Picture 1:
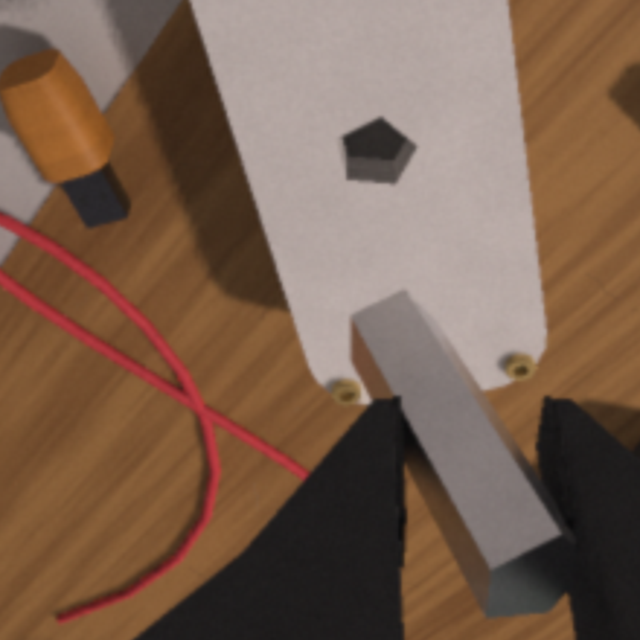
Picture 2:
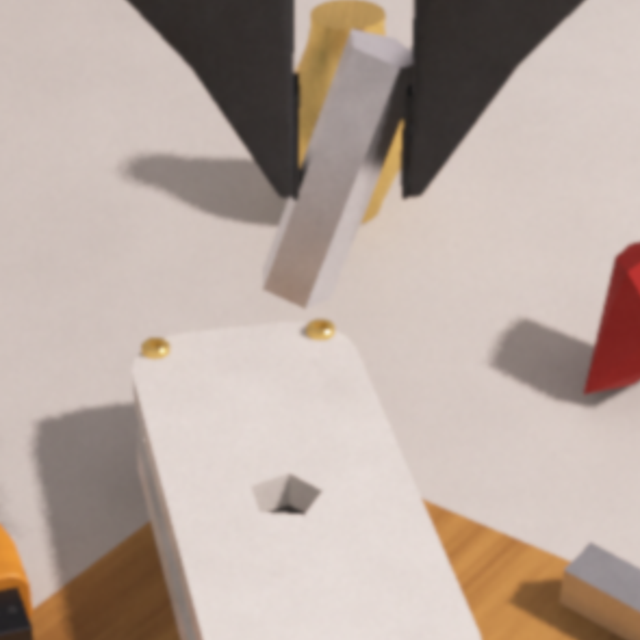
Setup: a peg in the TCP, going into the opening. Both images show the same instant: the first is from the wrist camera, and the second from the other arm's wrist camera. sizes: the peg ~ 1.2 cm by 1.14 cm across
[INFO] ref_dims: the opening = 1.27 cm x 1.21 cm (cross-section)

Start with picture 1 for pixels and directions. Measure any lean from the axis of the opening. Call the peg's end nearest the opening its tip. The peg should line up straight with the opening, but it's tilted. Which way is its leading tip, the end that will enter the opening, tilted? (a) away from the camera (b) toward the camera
a

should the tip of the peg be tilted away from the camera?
no

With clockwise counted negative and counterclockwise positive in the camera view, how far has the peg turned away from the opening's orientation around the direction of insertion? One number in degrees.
-12°

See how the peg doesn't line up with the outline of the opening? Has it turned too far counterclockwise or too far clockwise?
clockwise

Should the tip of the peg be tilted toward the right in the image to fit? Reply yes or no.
yes

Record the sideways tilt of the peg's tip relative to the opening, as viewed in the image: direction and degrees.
Left, 19°

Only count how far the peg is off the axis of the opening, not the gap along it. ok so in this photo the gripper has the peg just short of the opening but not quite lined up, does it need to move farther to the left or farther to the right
farther to the left

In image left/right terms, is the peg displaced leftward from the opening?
No

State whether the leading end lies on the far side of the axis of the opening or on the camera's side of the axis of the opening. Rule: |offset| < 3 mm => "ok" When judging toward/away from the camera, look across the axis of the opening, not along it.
ok
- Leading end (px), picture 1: (389, 329)
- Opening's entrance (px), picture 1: (375, 153)
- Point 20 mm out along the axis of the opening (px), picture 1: (377, 231)
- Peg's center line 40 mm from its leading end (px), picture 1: (533, 573)
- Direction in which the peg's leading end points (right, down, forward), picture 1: [-0.32, -0.57, 0.76]
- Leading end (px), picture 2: (293, 288)
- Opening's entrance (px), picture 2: (285, 495)
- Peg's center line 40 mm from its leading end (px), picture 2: (383, 53)
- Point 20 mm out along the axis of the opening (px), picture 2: (286, 398)
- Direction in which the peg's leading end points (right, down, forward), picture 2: [-0.30, 0.74, 0.61]
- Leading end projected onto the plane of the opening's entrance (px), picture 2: (291, 494)
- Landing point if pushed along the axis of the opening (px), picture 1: (382, 152)

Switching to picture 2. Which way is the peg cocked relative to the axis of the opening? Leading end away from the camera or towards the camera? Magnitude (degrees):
Towards, 4°

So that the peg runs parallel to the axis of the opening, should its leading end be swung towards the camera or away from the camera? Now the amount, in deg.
Away, 4°
